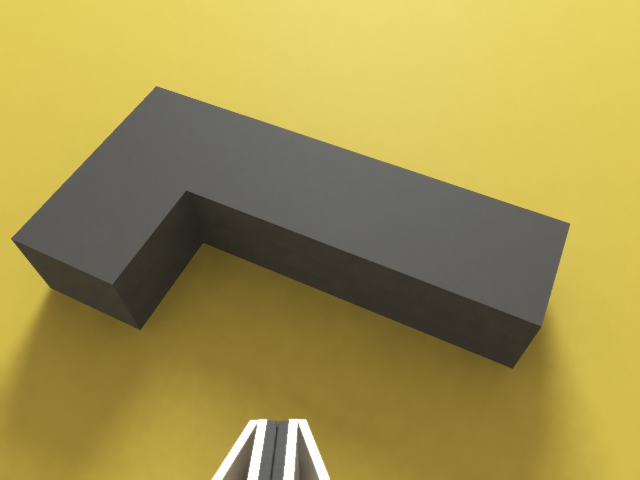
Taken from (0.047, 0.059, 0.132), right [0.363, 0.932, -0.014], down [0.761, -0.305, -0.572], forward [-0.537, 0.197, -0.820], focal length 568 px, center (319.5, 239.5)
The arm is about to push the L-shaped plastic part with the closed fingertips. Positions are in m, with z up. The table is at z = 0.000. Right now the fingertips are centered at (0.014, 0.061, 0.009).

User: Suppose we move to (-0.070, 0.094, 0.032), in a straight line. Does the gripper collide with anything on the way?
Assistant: Yes

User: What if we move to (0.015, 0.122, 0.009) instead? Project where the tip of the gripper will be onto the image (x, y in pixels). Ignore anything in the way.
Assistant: (530, 357)

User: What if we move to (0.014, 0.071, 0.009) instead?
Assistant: (325, 435)
